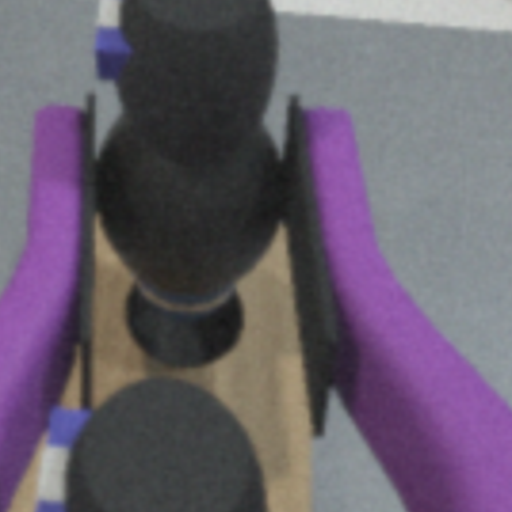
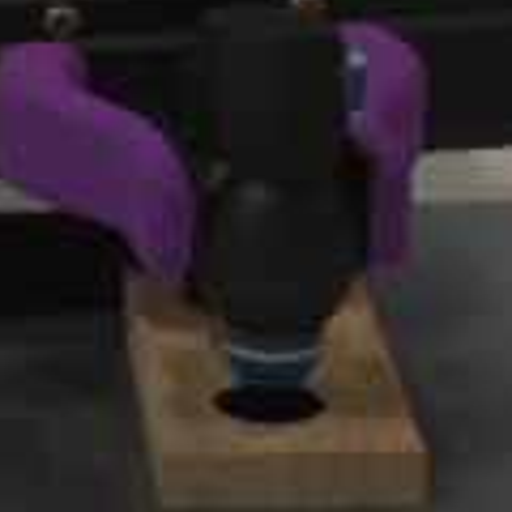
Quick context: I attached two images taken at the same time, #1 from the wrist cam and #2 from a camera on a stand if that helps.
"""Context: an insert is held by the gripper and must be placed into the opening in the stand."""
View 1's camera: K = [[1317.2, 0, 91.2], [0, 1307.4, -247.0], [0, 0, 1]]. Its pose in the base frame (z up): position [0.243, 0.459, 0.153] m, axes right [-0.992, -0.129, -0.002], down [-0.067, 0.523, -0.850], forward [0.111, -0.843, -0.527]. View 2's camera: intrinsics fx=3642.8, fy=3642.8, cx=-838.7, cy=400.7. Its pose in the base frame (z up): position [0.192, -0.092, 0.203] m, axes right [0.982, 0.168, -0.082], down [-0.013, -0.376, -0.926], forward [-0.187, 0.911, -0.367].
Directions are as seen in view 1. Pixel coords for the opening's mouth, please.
[184, 312]
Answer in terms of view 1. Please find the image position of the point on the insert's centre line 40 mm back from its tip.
[195, 35]
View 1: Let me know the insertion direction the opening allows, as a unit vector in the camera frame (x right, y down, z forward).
[0.00, 0.85, 0.53]
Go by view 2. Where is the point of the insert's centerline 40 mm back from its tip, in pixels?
[283, 77]
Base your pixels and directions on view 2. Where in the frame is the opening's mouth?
[269, 403]
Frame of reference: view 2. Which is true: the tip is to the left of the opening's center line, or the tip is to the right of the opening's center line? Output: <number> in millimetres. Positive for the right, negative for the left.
0.2
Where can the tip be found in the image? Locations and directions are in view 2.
[271, 375]
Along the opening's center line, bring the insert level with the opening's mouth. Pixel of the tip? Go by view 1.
[183, 308]
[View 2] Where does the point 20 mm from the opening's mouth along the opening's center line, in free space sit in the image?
[274, 258]
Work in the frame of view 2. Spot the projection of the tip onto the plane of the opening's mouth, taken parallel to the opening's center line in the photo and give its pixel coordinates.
[270, 404]
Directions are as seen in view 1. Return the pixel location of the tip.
[184, 287]
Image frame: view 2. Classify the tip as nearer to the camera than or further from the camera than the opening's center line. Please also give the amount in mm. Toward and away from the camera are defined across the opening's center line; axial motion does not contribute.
nearer, 0.4 mm
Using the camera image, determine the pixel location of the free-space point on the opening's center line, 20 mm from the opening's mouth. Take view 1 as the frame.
[190, 197]
